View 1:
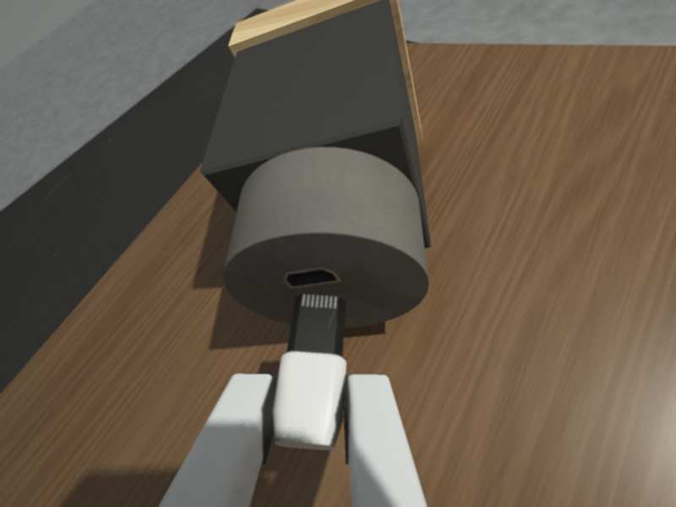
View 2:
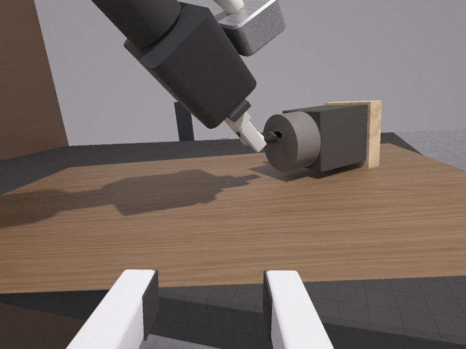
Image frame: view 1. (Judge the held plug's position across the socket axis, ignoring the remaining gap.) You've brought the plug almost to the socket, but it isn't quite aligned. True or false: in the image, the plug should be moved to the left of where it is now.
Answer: True

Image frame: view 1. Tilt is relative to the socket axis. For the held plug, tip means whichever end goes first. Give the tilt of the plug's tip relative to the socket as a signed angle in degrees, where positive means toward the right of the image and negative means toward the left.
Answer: +3°

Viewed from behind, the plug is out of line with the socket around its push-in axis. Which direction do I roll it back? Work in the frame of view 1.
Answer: Counterclockwise

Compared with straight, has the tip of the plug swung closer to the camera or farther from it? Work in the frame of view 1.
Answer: farther
